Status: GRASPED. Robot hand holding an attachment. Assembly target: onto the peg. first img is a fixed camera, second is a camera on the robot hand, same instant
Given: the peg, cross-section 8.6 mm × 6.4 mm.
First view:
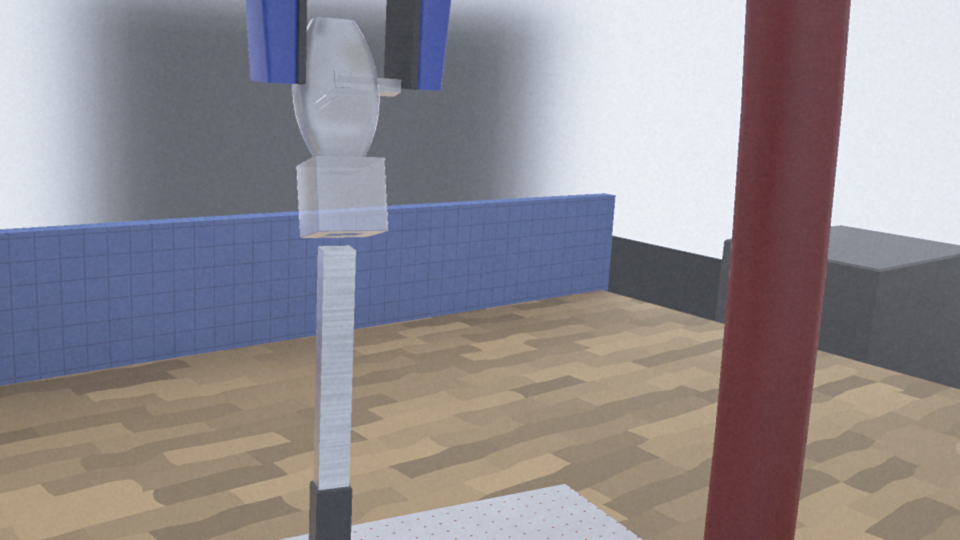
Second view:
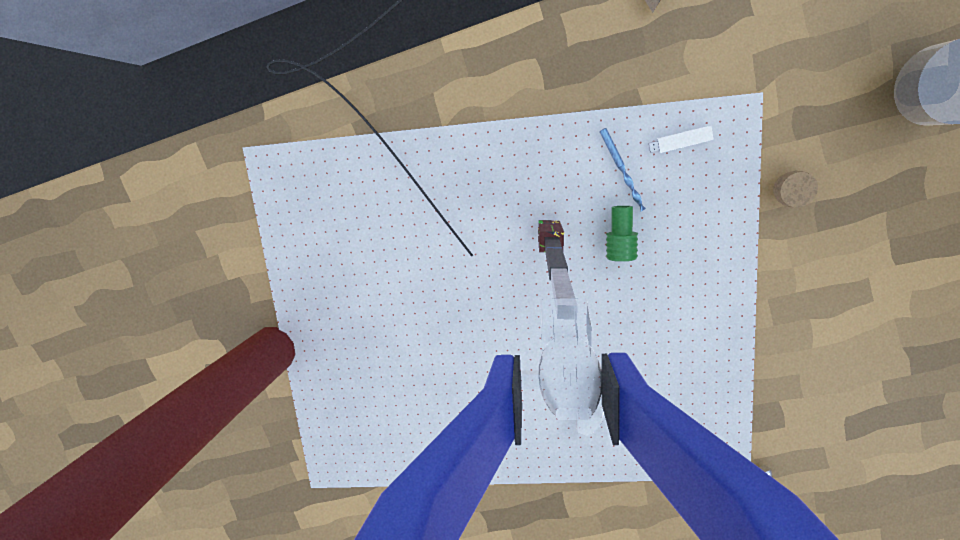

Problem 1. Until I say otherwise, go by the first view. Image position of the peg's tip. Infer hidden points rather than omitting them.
[336, 248]
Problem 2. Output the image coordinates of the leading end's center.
[343, 234]
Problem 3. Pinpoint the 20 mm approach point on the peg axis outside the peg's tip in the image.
[338, 172]
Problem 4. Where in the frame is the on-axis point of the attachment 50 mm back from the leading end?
[333, 47]
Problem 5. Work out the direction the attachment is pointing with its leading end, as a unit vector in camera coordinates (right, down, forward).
[0.06, 1.00, -0.04]
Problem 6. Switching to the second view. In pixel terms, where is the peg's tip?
[567, 312]
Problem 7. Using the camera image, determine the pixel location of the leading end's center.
[563, 314]
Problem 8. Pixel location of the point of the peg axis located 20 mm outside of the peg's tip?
[570, 328]
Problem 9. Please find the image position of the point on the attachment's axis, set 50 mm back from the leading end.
[572, 398]
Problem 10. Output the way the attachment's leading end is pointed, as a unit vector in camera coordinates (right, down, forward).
[0.09, -0.49, 0.86]
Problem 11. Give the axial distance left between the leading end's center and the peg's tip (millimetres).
3.7 mm
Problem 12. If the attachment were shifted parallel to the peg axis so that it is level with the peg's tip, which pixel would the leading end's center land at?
[563, 312]
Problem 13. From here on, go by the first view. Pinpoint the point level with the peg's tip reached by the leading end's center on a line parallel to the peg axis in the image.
[343, 248]
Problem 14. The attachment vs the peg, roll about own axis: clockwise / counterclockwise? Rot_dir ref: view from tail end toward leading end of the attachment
counterclockwise
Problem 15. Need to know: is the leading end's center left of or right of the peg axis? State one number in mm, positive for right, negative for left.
1.7
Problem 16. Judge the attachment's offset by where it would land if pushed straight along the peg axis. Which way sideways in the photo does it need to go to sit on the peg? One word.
left
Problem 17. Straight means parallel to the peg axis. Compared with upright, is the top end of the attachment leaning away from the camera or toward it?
away
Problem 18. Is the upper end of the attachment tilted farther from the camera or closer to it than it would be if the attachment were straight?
farther
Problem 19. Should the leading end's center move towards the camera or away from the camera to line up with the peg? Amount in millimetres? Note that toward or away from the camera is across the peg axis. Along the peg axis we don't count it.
towards, 0.4 mm
